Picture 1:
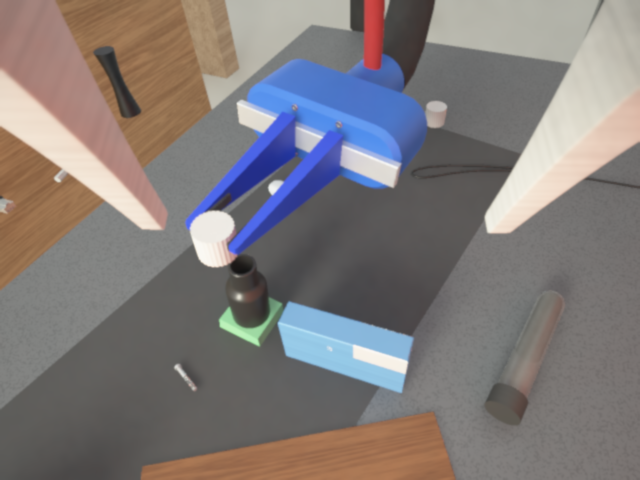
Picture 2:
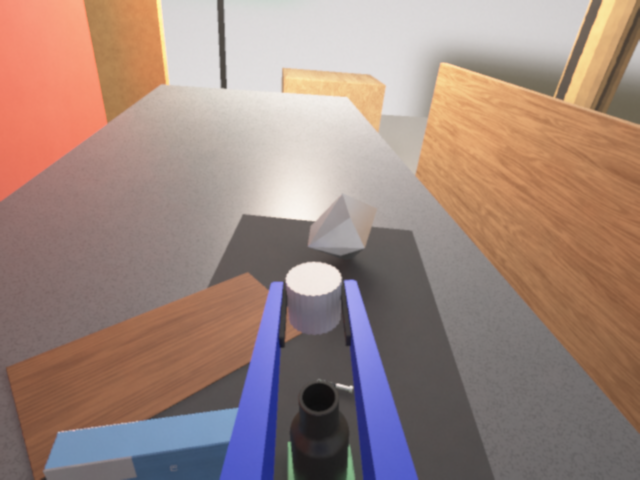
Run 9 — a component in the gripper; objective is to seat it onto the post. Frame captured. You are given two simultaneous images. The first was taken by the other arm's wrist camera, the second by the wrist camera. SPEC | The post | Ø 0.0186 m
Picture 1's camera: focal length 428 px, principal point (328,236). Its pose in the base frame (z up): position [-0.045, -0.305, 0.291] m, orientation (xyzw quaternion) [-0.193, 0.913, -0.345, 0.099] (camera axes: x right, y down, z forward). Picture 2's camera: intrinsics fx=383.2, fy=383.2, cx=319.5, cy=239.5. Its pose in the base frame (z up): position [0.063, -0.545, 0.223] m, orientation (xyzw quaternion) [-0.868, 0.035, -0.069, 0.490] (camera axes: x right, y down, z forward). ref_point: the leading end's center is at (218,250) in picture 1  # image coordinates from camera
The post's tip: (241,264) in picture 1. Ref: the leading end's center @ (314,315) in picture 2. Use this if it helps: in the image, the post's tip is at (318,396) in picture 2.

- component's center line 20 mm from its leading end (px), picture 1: (212,227)
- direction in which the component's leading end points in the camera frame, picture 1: [-0.04, 0.63, 0.77]
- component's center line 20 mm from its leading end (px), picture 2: (313,279)
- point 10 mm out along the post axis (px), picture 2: (318,382)
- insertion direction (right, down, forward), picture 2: [0.01, 0.86, 0.52]
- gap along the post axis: 33.9 mm
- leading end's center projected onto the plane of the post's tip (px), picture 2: (315,368)
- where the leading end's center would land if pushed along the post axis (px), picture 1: (227,283)
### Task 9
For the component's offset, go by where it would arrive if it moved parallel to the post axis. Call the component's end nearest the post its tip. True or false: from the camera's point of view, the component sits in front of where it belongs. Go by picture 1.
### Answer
True
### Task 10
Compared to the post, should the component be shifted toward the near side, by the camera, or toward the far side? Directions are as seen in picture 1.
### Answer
Toward the far side, 11.3 mm.
